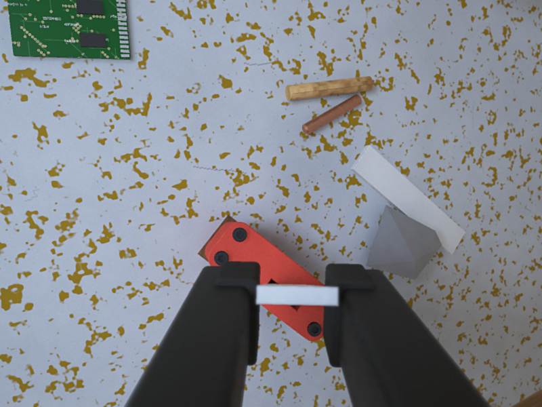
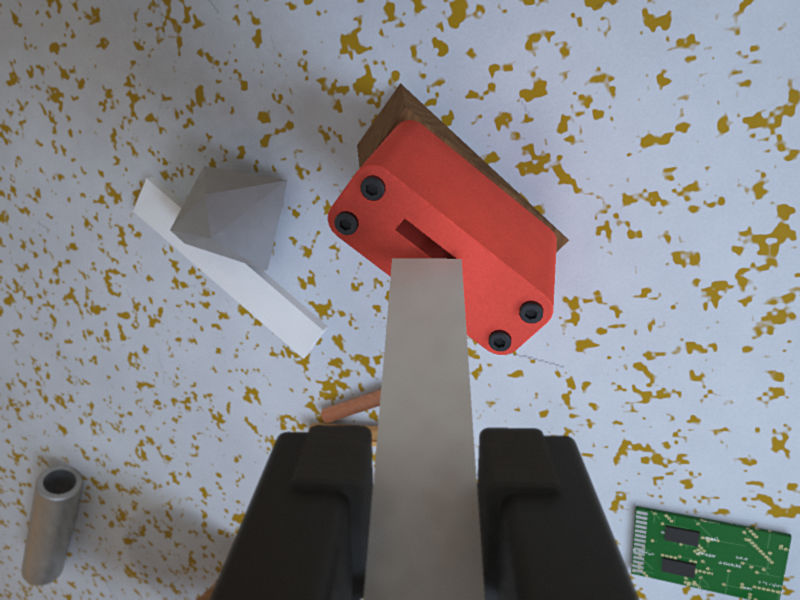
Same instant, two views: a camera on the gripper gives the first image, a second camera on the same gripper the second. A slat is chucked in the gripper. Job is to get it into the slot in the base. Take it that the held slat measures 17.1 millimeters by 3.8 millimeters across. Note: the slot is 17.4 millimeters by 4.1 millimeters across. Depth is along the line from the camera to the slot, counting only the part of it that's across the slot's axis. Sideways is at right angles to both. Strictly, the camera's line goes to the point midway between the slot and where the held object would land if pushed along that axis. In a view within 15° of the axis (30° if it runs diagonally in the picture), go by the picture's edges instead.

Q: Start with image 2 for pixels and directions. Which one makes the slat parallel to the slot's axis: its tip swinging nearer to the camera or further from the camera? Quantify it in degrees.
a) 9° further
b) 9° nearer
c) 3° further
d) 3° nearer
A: c

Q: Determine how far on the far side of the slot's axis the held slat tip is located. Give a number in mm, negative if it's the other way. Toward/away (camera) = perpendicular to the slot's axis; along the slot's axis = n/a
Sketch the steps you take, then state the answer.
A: Image 2: tip at [426, 264], slot at [426, 246]
Image 1: tip at [284, 288], slot at [284, 294]
Let g be the gap along the axis, d the offset away from image 2's camera, and s the offset to the right in image 2
s ≈ 1.8 mm
In image 2 it looks 4.1 mm out along the axis: 0.47 g + 0.88 d - 0.01 s = 4.1
In image 1 it looks -2.1 mm across the axis (down is positive): -0.96 d + 0.28 s = -2.1
Solving: g = 3.7 mm, d = 2.7 mm
Answer: 2.7

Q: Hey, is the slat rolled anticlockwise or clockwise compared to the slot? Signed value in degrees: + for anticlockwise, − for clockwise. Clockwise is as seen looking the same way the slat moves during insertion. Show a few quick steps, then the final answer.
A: Across its tip, its midline runs from [392, 264] to [461, 264]
Matched to the slot, that would run from [398, 247] to [454, 280]
So it's rolled about 36° anticlockwise
Answer: 36

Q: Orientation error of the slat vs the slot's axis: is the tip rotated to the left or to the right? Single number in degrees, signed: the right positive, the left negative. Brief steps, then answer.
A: Tip at [426, 264]
50 mm back along its center line: [425, 420]
If it were straight, that would be at [373, 389]
The difference has a component of 61.3 px to the right
At about 5.46 px/mm, that's 61.3 / 5.46 = 11.2 mm
Its rear end leans asin(11.2 / 50) = 13° that way, so its tip points to the left
Answer: -13
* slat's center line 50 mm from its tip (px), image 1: [289, 291]
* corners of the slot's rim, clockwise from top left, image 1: [271, 278], [303, 303], [297, 310], [265, 286]
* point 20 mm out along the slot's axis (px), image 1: [295, 303]
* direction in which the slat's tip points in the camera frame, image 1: [-0.01, 0.18, 0.98]
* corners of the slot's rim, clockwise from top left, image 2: [404, 219], [458, 261], [448, 272], [394, 230]
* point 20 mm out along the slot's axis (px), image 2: [409, 284]
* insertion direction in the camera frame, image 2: [0.22, -0.50, 0.84]
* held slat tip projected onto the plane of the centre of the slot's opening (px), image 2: [429, 257]
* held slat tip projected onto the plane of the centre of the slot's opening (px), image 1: [283, 287]

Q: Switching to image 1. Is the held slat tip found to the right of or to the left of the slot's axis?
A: left
